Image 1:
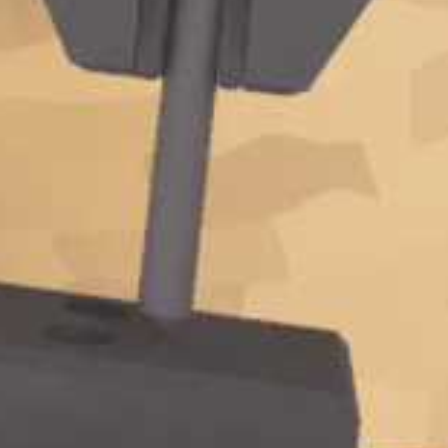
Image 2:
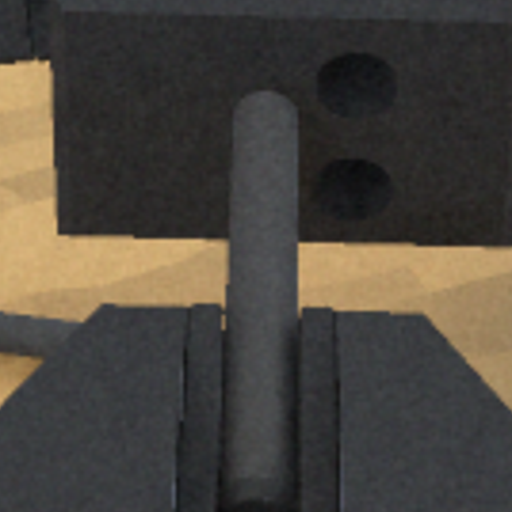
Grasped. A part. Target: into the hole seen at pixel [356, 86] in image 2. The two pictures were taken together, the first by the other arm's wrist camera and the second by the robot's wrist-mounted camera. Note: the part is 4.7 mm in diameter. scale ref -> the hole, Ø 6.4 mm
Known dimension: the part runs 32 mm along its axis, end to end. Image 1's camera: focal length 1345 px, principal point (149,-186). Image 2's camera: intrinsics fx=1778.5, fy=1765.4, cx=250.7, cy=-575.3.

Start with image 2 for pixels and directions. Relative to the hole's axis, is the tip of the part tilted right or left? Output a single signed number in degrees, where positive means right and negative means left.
0
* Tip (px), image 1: (163,320)
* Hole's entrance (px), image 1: (79,334)
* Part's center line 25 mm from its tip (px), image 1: (196,22)
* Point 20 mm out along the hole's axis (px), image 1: (108,94)
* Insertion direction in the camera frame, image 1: [-0.12, 0.98, -0.14]
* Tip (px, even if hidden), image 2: (265,108)
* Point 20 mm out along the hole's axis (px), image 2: (366,309)
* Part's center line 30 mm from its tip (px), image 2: (258,483)
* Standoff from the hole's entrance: 2.0 mm
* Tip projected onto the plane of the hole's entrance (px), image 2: (266,89)
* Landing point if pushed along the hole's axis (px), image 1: (160,345)
